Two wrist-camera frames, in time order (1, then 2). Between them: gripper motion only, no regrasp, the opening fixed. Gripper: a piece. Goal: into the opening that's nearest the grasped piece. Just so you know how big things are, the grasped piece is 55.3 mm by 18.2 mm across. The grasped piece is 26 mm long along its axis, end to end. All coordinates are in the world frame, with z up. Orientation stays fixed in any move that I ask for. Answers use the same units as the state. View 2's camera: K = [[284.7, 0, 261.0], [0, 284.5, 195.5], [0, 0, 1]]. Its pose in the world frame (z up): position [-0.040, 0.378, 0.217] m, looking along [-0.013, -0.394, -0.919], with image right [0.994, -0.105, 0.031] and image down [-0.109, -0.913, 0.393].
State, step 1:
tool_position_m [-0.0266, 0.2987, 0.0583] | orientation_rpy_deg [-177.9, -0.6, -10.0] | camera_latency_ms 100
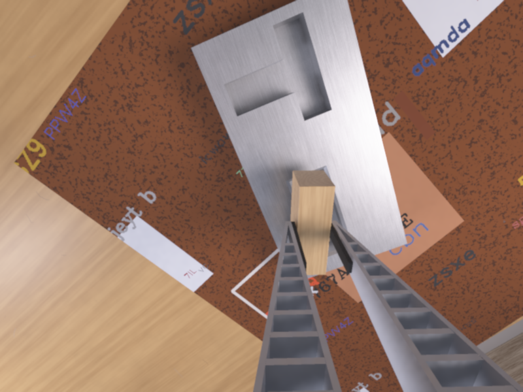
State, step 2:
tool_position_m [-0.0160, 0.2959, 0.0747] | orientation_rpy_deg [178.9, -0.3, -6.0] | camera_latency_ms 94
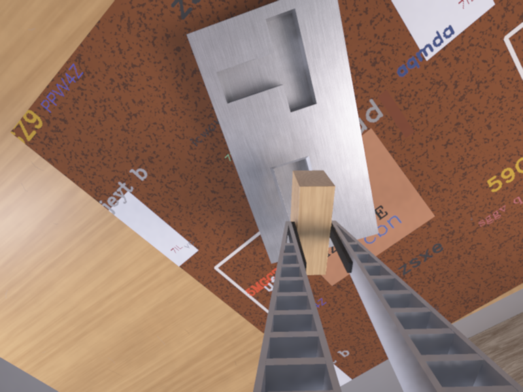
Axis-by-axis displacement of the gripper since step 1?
[0.0106, -0.0028, 0.0164]
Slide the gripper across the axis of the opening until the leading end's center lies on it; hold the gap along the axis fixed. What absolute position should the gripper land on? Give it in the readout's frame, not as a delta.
[-0.0146, 0.2897, 0.0747]
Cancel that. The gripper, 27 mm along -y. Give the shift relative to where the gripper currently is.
[0.0000, -0.0270, 0.0000]
